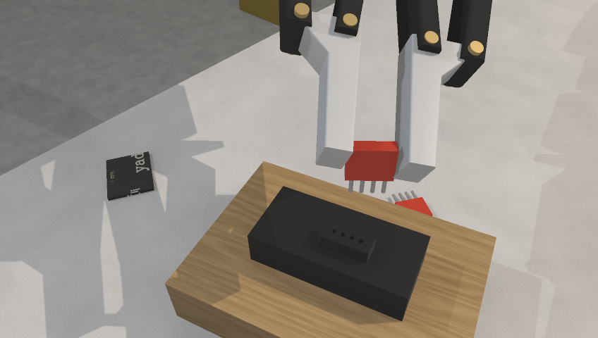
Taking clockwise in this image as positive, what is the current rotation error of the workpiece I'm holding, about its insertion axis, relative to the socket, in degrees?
-23.7°

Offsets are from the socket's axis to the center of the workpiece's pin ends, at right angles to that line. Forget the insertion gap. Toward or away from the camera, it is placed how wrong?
Too much toward the camera

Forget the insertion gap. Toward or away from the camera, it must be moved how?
Away from the camera

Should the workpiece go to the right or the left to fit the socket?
It should go to the left.

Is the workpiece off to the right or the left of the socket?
It's off to the right.

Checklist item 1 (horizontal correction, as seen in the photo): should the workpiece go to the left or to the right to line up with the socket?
Left
